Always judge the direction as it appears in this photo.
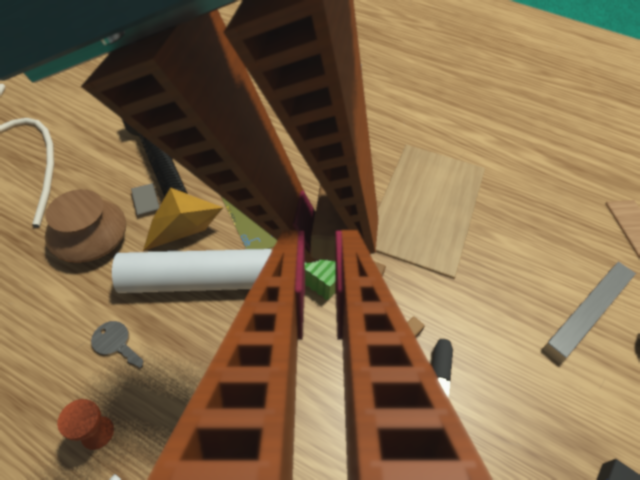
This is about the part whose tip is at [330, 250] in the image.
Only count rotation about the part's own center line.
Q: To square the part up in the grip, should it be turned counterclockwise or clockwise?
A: counterclockwise
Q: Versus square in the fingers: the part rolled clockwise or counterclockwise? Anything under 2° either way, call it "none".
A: clockwise
